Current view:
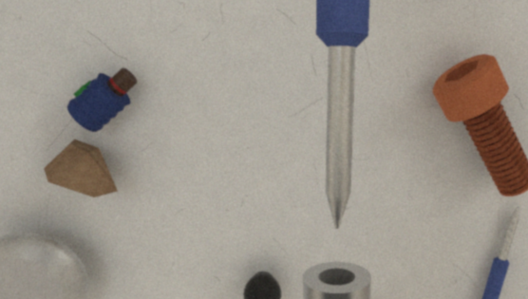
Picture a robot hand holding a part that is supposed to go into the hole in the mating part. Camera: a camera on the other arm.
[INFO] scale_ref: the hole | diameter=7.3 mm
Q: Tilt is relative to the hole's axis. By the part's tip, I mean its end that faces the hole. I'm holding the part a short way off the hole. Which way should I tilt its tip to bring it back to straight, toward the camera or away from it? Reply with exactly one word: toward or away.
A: away

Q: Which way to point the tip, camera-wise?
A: Away from the camera.

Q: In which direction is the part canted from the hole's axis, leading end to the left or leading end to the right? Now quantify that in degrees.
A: left, 1°

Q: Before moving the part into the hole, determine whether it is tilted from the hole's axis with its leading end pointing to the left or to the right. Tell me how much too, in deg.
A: left, 1°

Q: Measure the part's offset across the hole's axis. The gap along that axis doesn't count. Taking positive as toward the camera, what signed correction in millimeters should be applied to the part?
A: +1.6 mm

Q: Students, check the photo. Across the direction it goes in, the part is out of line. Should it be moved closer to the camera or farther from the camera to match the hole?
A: Closer

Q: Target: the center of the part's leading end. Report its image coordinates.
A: (337, 228)

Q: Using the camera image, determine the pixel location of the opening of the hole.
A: (336, 276)

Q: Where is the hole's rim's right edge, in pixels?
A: (355, 276)

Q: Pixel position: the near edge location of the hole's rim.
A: (336, 285)

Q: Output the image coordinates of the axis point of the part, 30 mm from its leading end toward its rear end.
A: (341, 65)

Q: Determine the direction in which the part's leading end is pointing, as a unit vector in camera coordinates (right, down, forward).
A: [-0.02, 0.97, 0.25]

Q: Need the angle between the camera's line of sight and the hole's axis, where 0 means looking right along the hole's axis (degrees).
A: 63°

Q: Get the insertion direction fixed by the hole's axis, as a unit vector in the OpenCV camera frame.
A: [0.01, 0.94, 0.35]

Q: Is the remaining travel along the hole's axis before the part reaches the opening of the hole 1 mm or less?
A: no

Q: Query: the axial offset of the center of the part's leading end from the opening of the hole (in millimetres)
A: 9.5 mm

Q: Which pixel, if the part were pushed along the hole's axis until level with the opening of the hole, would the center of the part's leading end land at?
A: (337, 272)

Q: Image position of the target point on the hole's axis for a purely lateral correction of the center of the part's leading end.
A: (336, 231)
